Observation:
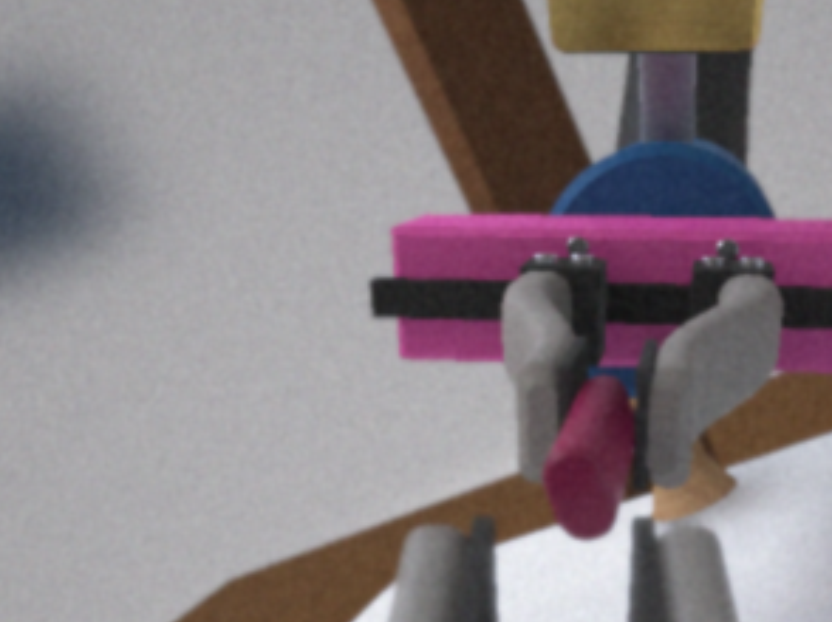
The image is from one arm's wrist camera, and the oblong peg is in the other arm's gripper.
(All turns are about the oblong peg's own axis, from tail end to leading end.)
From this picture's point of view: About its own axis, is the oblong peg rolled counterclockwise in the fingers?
yes
